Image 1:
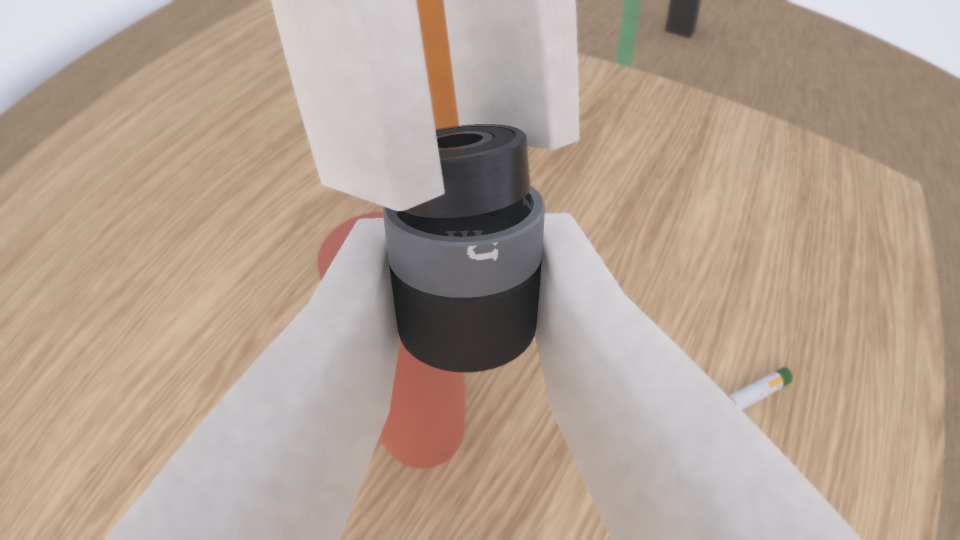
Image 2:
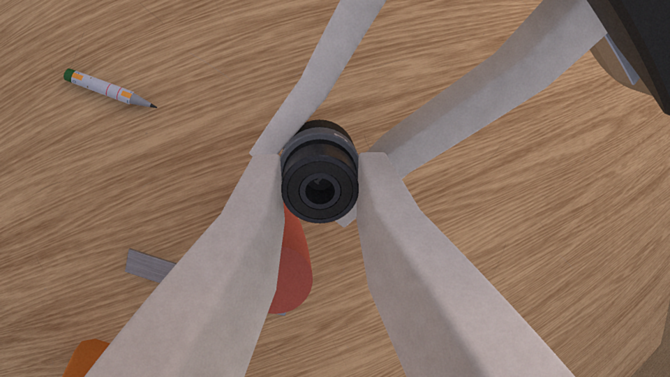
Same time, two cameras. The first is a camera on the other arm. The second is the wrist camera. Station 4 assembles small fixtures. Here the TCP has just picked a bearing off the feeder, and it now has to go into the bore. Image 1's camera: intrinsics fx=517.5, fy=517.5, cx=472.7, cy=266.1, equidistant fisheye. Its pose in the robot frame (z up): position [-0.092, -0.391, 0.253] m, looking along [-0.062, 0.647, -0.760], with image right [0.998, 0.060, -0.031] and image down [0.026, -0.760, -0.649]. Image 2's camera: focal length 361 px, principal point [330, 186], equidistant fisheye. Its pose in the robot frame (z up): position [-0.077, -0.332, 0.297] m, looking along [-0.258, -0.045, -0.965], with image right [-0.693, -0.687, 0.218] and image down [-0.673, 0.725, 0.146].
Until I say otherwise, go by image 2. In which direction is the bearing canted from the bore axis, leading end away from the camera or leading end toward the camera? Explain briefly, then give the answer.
Leading end at [319, 177]
10 mm back along its center line: [320, 196]
If it were straight, that would be at [320, 190]
The difference has a component of 5.9 px away from the camera
At about 3.95 px/mm, that's 5.9 / 3.95 = 1.5 mm
Its back end leans asin(1.5 / 10) = 9° that way, so its leading end points toward the camera
=> toward
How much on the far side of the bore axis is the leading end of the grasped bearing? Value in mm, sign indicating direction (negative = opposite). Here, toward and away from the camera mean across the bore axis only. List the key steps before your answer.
Image 2: leading end at [319, 177], bore at [319, 175]
Image 1: leading end at [463, 191], bore at [463, 200]
Let g be the gap along the axis, d the offset away from image 2's camera, and s the offset to the right in image 2
s ≈ 0.0 mm
In image 2 it looks 0.5 mm out along the axis: 0.3 g + 0.95 d = 0.5
In image 1 it looks 1.4 mm out along the axis: 0.89 g + 0.34 d - 0.3 s = 1.4
Solving: g = 1.6 mm, d = 0.0 mm
=> 0.0
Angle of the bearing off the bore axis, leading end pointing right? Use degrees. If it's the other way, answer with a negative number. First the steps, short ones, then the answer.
Leading end at [319, 177]
10 mm back along its center line: [320, 196]
If it were straight, that would be at [320, 190]
The difference has a component of 0.0 px left
At about 4.22 px/mm, that's 0.0 / 4.22 = 0.0 mm
Its back end leans asin(0.0 / 10) = 0° that way
=> 0
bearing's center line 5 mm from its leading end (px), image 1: [458, 157]
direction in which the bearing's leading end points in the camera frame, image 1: [0.12, 0.87, 0.47]
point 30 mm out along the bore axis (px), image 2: [320, 223]
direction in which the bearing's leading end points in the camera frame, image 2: [-0.03, -0.47, 0.88]
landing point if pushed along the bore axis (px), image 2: [319, 176]
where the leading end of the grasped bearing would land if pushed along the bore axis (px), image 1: [463, 200]
